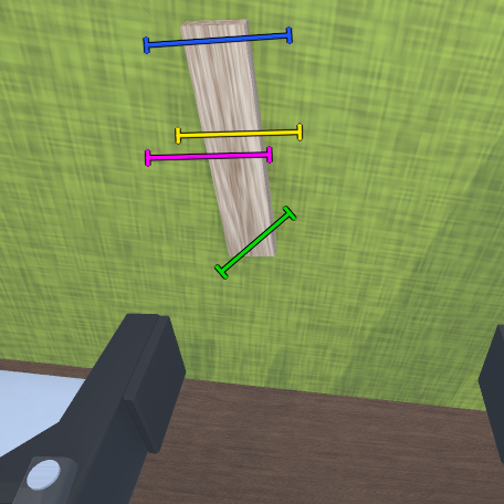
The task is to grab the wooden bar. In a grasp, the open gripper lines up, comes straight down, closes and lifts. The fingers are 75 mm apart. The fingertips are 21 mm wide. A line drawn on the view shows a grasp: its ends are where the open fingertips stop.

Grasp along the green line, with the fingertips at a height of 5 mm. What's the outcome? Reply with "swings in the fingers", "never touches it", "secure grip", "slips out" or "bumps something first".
slips out
